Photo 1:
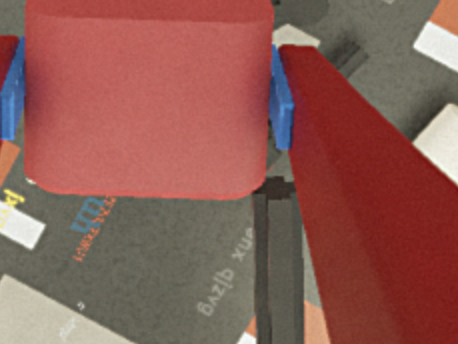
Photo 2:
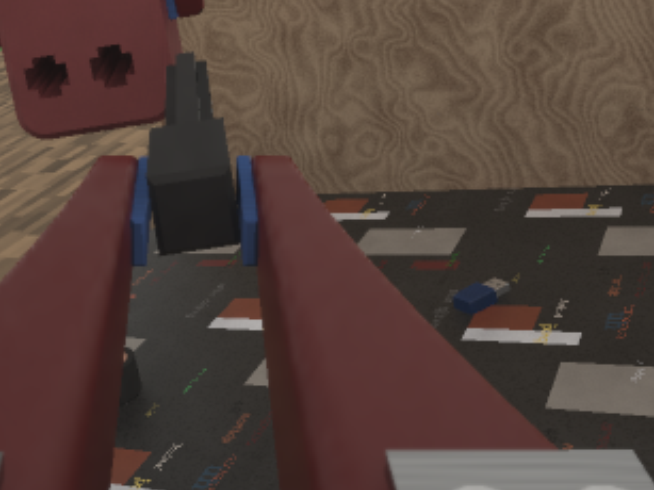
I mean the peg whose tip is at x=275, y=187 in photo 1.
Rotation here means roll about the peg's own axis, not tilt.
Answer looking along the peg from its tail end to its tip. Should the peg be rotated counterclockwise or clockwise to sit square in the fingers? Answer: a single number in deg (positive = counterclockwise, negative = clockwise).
-8
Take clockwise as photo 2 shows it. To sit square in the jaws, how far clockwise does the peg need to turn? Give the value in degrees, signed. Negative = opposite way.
8
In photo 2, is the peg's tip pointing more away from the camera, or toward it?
away
